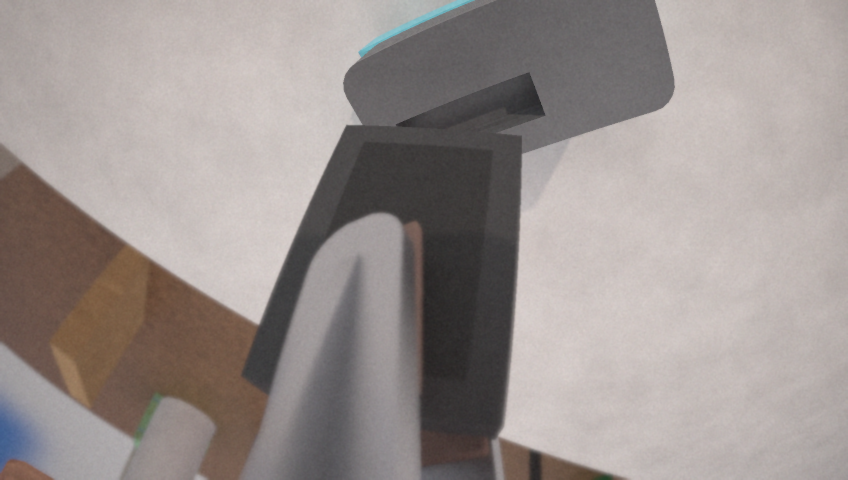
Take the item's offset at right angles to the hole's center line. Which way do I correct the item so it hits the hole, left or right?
right
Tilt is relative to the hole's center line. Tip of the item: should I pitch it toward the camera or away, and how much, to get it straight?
Away, 16°
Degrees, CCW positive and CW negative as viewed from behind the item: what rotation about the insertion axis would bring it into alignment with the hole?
25°
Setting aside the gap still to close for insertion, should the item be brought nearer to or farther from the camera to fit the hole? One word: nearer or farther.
farther
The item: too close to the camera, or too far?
Too close
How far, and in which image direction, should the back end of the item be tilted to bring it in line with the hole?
2° to the right
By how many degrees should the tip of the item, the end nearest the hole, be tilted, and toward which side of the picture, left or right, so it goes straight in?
2° to the left
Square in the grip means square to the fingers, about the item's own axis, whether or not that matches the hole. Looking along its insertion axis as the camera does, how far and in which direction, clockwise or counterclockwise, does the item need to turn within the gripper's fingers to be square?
It needs to turn 25° counterclockwise in the fingers.
